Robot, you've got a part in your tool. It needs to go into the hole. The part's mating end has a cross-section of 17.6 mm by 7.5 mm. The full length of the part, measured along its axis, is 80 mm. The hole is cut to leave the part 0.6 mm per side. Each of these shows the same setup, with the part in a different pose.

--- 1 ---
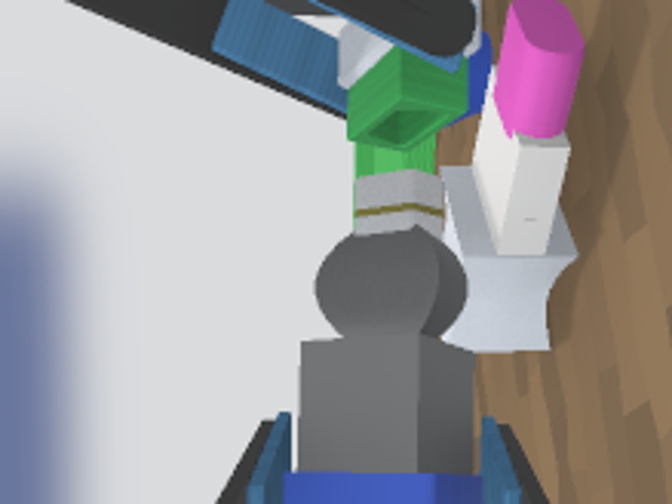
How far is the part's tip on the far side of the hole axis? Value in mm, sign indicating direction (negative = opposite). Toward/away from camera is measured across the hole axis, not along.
-1
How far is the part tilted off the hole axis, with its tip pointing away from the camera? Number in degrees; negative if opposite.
-0.2
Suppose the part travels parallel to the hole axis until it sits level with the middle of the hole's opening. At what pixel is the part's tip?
x=394, y=126

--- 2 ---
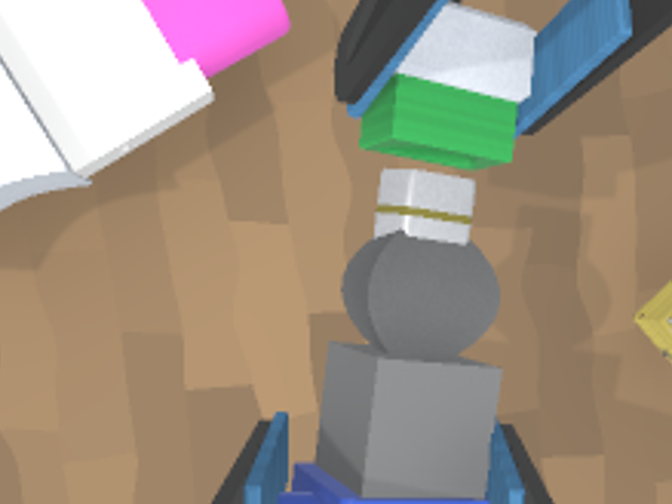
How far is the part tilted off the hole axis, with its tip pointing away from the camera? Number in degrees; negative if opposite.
-4.6
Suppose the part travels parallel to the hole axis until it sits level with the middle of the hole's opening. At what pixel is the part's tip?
x=438, y=151

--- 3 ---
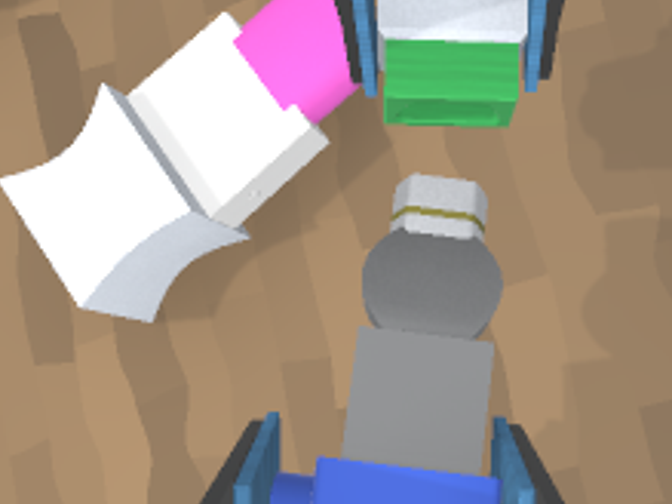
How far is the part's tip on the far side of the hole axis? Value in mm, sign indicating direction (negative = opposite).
6
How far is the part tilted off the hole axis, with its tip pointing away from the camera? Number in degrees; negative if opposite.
3.0
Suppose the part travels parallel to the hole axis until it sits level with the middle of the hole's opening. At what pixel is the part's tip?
x=444, y=125

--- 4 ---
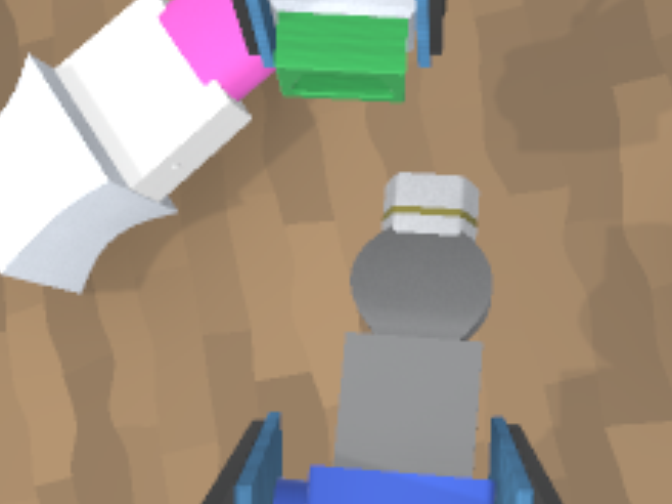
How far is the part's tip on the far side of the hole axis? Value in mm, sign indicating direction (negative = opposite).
-1
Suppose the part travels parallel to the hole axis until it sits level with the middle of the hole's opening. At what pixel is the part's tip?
x=435, y=89

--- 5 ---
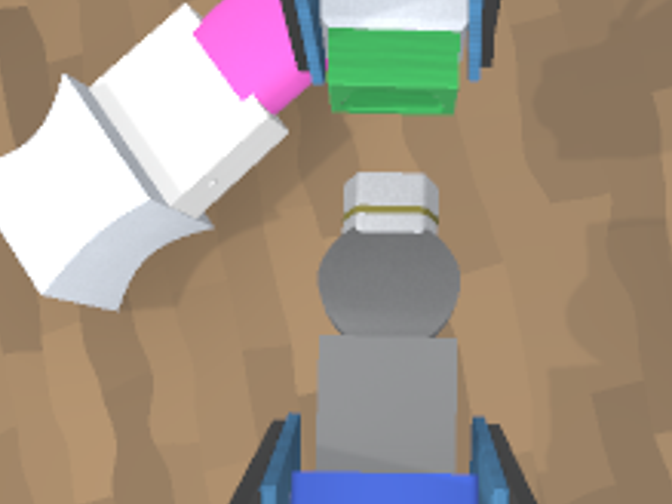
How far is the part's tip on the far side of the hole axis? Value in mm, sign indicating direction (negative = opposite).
0
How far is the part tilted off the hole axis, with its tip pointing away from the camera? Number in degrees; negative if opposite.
0.0
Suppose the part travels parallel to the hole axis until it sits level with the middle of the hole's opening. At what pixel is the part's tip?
x=393, y=100

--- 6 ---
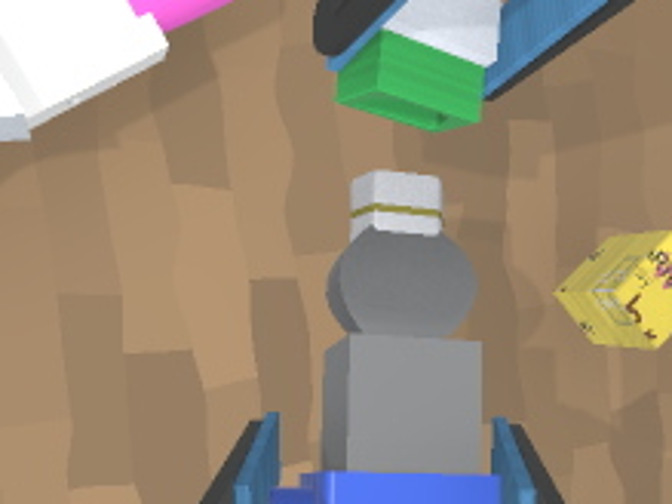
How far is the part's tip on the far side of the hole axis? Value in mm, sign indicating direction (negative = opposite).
0
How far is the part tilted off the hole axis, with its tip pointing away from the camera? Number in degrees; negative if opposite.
6.0
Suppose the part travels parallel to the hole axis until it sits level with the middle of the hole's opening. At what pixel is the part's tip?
x=408, y=113

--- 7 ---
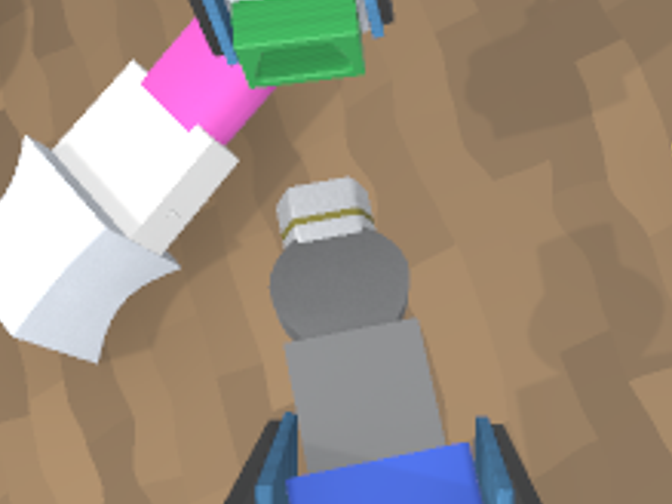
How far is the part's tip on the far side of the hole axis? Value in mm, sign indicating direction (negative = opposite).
3
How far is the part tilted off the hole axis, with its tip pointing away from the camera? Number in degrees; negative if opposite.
-5.2
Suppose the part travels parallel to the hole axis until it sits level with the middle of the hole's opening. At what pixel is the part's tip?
x=311, y=70
